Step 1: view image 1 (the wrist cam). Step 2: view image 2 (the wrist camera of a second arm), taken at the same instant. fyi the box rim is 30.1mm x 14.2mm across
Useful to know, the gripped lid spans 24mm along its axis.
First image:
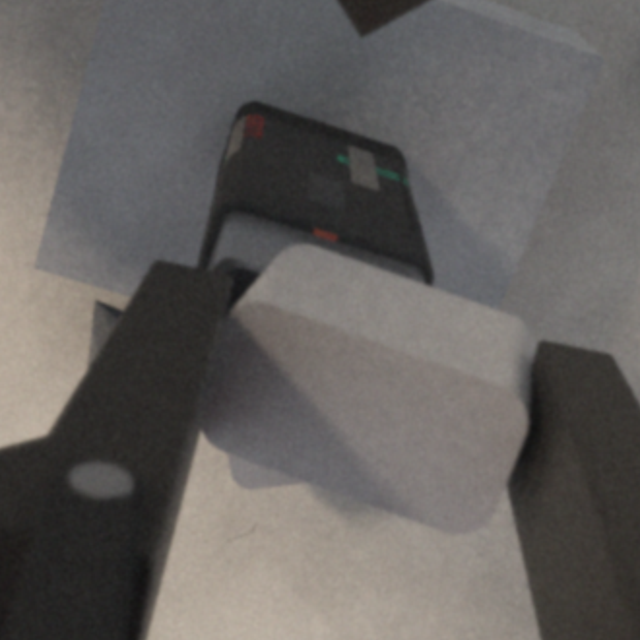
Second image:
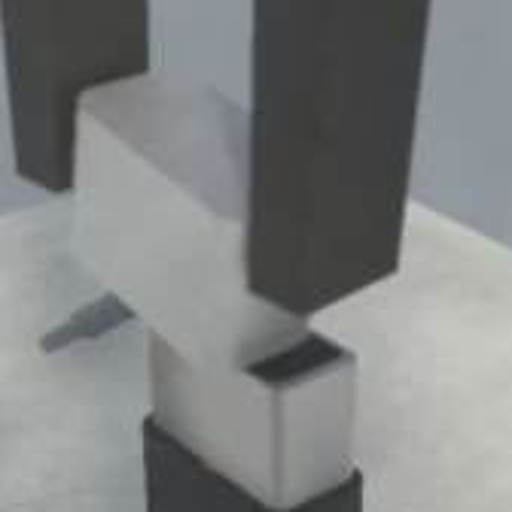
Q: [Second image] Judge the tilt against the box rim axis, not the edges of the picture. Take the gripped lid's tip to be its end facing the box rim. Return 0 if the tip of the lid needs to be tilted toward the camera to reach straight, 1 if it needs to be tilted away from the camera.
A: 0
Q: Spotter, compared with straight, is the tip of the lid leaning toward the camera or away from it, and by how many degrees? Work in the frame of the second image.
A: Away from the camera, 10°
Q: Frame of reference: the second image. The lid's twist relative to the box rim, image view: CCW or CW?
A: CCW
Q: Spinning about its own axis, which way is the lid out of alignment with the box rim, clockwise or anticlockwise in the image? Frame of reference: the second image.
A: It's out anticlockwise.
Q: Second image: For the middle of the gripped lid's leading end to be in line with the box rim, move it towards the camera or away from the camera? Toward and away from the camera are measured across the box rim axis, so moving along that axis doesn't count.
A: Towards
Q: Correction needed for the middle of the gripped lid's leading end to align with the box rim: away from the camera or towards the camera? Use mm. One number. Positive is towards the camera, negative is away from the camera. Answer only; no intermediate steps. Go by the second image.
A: +5.2
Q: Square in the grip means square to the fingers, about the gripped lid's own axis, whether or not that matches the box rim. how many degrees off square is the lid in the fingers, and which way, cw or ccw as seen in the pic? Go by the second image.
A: 4° cw
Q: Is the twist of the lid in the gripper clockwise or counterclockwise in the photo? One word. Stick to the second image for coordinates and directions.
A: clockwise
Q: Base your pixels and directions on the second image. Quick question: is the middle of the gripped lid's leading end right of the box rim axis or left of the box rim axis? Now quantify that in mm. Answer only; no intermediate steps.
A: Left, 8.1 mm
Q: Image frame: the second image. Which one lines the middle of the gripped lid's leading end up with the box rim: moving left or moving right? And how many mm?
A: Right, 8.1 mm
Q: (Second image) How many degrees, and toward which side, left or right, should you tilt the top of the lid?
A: 7 degrees, left
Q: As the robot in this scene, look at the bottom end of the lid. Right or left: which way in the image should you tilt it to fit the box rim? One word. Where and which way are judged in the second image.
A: right
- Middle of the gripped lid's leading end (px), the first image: [389, 345]
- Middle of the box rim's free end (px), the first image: [314, 336]
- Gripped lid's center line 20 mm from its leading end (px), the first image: [364, 407]
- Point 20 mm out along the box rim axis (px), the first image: [315, 408]
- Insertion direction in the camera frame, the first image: [-0.04, -0.38, 0.92]
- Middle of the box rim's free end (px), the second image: [247, 330]
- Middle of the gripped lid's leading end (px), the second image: [186, 288]
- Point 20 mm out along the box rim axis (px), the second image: [246, 193]
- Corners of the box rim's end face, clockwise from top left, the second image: [140, 305], [222, 276], [363, 357], [277, 394]
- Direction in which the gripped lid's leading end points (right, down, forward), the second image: [-0.13, 0.79, 0.60]
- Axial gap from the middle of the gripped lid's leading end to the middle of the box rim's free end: 4.0 mm
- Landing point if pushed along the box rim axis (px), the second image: [187, 313]
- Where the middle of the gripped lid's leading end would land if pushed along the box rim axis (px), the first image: [388, 332]
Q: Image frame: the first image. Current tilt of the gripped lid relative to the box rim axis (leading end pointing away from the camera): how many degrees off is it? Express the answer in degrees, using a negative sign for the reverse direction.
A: +5
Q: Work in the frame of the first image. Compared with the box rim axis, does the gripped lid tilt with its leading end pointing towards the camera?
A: No
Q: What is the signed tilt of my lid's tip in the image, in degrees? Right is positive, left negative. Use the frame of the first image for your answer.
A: 12°
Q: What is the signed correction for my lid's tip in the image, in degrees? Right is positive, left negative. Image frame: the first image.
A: -12°
